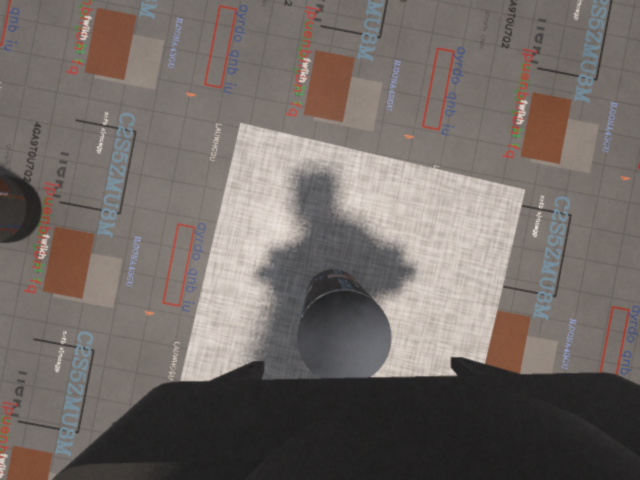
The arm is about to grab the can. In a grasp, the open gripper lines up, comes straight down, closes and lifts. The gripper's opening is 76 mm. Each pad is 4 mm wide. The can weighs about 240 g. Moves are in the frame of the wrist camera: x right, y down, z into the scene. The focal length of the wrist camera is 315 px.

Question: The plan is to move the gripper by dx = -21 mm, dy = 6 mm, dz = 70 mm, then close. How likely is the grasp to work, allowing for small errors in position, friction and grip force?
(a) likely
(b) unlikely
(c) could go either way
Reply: b

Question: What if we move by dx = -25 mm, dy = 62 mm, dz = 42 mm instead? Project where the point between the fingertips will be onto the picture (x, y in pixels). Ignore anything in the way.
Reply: [301, 449]
